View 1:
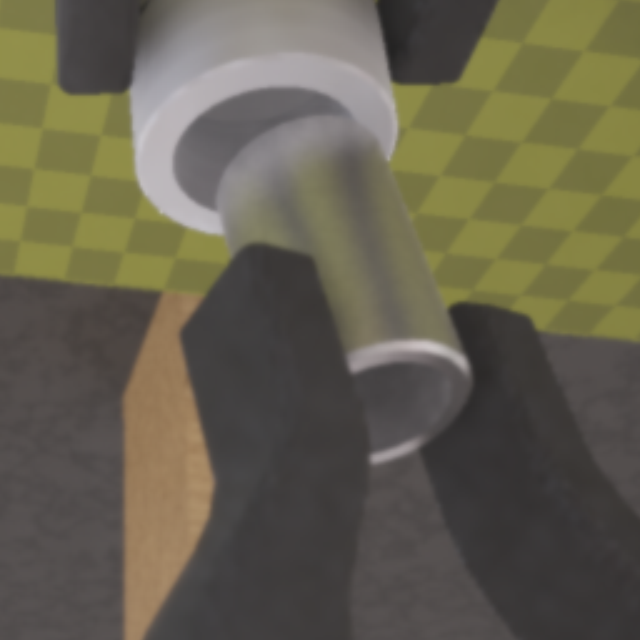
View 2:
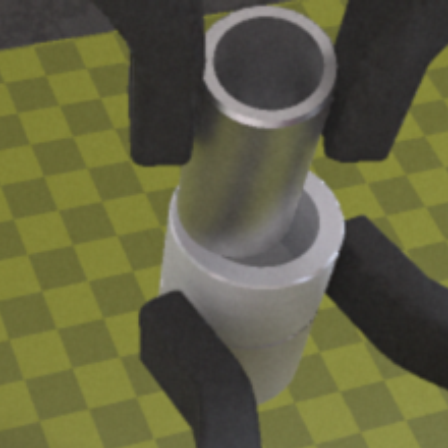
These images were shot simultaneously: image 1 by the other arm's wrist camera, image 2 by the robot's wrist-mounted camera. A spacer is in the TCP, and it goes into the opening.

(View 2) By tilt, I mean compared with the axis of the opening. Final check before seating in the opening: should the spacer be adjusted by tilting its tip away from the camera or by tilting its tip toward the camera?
It should be adjusted by tilting its tip 10° toward the camera.
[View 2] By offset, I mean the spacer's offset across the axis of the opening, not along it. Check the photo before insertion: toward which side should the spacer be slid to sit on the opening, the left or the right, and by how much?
The right, 3 mm
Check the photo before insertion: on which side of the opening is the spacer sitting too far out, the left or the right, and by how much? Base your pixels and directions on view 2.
The left, 3 mm
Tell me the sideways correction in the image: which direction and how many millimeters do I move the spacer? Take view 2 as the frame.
Right, 3 mm
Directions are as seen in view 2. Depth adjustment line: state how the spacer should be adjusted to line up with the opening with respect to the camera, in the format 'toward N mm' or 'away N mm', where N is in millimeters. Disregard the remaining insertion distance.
away 1 mm
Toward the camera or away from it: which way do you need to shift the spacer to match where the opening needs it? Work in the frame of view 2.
Away
